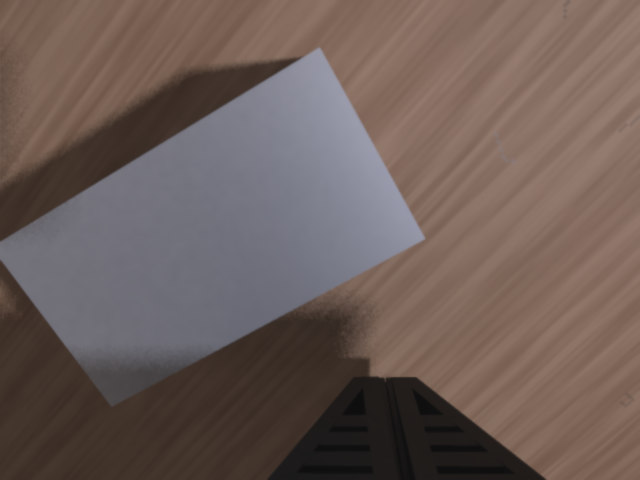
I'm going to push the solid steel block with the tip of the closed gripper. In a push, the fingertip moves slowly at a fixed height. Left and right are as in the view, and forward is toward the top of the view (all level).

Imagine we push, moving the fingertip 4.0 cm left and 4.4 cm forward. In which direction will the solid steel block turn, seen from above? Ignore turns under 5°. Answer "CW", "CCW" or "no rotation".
CW
